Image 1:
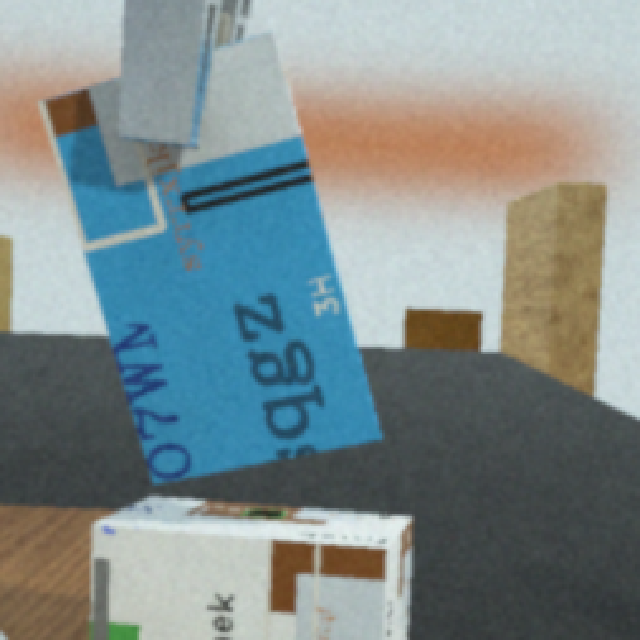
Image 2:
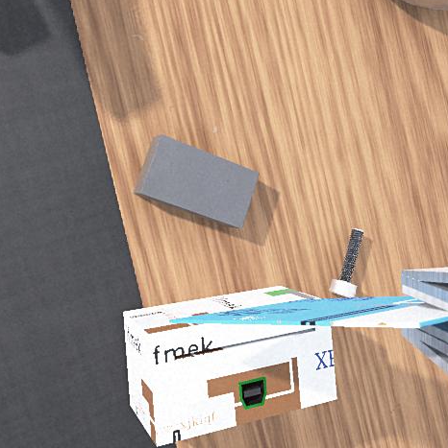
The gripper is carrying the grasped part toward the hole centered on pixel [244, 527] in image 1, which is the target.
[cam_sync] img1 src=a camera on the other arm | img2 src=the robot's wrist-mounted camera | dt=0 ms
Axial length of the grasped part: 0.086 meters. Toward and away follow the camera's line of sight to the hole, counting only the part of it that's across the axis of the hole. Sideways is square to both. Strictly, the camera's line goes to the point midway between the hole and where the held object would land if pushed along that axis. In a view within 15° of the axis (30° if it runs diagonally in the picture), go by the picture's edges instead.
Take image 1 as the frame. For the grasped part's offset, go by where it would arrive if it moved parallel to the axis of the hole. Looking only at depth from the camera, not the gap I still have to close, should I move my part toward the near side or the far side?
Toward the far side.

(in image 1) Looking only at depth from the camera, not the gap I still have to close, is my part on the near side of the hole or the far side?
It's on the near side.

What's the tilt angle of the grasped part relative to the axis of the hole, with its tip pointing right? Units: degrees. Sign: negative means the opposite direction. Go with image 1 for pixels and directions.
17.4

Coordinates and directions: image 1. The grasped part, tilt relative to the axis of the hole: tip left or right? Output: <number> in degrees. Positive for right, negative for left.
17.4

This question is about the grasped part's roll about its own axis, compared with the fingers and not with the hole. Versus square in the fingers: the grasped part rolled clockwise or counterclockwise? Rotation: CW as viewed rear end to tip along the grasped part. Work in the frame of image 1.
Clockwise

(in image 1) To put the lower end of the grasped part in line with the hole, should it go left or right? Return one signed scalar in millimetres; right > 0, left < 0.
-4.1

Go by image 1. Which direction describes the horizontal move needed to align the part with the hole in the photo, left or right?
Left

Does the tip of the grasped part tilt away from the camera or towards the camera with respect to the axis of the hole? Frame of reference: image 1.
Away

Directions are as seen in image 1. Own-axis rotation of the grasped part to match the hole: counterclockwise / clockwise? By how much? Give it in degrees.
Counterclockwise, 3.7°

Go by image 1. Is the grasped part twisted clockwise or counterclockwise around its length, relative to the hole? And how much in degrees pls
Clockwise, 3.7°

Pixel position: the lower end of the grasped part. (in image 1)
x=265, y=462

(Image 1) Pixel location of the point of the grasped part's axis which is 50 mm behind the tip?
x=201, y=238

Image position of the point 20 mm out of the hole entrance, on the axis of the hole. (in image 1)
x=247, y=442

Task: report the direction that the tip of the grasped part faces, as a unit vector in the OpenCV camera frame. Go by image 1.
[0.25, 0.95, 0.18]

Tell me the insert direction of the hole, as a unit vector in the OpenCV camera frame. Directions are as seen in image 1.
[-0.04, 0.99, 0.10]

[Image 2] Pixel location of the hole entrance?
x=249, y=343

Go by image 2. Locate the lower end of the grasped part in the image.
x=242, y=310

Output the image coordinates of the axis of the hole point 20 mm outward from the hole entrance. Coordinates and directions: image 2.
x=274, y=357

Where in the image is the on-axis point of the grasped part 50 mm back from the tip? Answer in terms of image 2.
x=363, y=308

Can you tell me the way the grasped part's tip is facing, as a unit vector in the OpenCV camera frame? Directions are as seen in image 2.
[-0.61, 0.21, 0.76]

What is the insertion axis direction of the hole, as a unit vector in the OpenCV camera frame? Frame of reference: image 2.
[-0.39, 0.06, 0.92]

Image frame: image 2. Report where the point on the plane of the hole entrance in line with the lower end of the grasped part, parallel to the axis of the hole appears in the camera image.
x=221, y=300

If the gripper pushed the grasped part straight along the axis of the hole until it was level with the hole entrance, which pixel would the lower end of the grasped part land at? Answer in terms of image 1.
x=262, y=545
